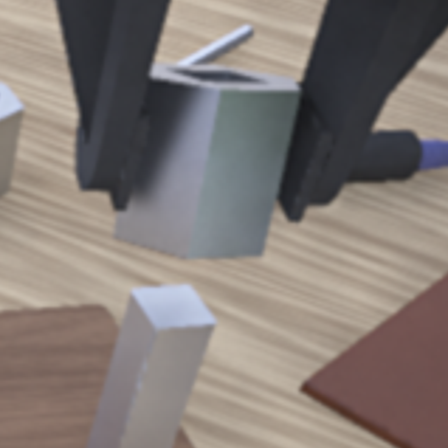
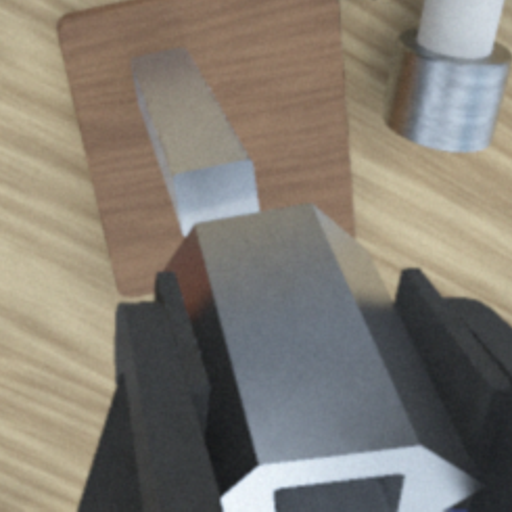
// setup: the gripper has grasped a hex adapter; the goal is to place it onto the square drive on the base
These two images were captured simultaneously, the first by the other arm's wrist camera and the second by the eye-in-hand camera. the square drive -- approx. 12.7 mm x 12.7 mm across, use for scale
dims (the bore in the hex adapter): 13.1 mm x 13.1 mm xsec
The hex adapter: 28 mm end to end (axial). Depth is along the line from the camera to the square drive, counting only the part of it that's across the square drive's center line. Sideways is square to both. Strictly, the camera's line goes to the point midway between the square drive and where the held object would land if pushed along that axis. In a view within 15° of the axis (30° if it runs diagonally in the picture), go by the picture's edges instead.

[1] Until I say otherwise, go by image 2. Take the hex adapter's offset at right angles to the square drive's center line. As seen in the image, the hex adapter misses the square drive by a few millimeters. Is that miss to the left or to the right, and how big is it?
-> To the right, 1.2 mm
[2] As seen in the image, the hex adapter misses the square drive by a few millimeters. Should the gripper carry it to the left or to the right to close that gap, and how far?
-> To the left, 1.2 mm
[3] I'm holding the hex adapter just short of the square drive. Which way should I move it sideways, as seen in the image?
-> Left.
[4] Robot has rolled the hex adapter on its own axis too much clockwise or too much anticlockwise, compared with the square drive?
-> anticlockwise
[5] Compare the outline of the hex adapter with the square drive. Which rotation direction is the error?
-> Counterclockwise
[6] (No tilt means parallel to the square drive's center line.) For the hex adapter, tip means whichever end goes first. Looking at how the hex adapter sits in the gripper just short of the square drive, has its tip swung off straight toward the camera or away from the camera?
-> Its tip has swung 15° toward the camera.
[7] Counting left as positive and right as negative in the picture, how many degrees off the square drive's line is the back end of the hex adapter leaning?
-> 6°
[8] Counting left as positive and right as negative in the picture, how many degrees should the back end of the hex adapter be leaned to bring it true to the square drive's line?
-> -6°
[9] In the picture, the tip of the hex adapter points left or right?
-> right
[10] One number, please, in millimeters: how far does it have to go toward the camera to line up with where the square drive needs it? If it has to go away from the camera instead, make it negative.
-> +0.9 mm
